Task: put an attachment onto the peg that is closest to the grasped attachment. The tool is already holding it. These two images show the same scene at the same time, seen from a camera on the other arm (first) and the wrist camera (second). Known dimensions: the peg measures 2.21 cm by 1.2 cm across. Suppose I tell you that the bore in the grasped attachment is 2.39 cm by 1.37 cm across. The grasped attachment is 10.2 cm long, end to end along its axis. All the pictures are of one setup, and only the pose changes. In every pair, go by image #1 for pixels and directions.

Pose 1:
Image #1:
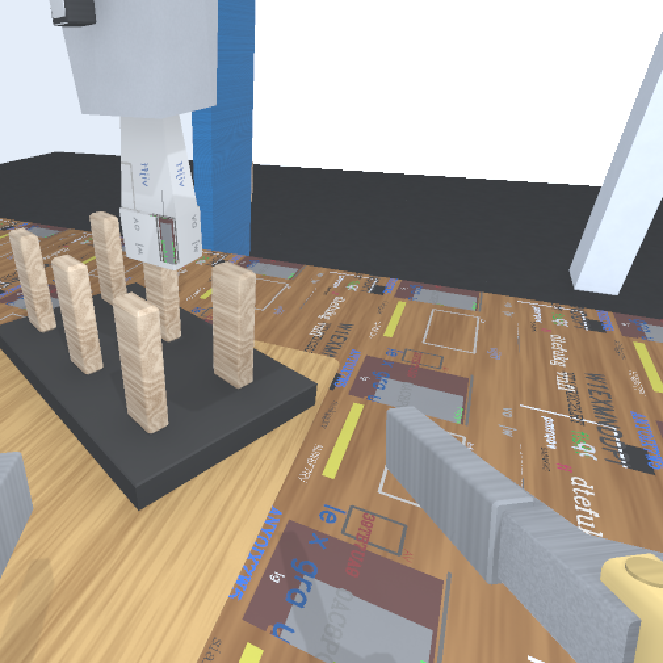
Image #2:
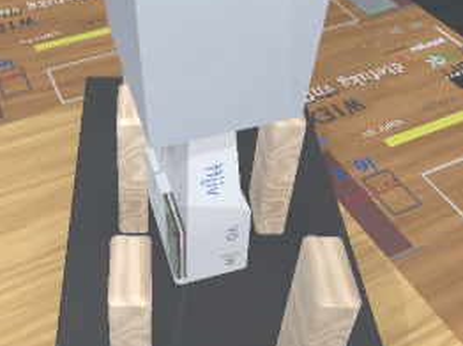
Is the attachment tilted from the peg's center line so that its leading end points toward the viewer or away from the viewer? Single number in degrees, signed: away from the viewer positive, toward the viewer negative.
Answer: +3
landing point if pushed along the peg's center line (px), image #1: (166, 289)

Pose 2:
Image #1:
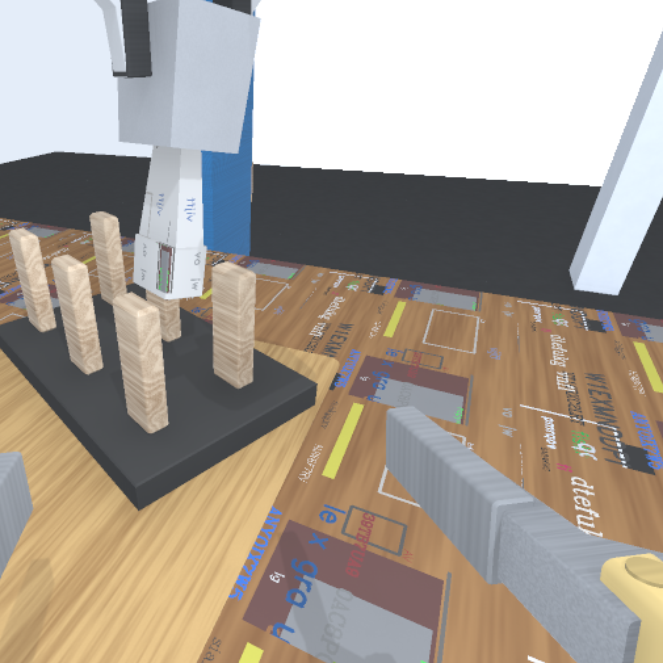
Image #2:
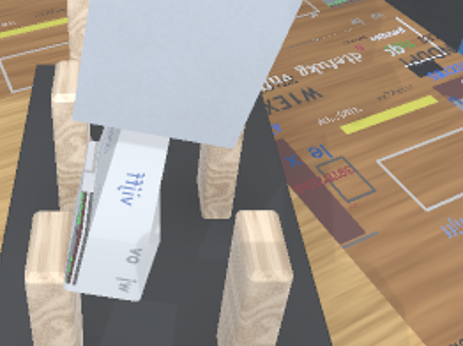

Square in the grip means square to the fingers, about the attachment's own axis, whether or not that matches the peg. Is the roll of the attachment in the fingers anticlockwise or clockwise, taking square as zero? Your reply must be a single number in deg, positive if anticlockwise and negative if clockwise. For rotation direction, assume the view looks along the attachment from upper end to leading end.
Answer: -1

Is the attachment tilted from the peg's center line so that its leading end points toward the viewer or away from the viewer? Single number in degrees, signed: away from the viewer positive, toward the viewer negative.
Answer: -7
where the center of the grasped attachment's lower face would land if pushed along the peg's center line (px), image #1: (167, 293)
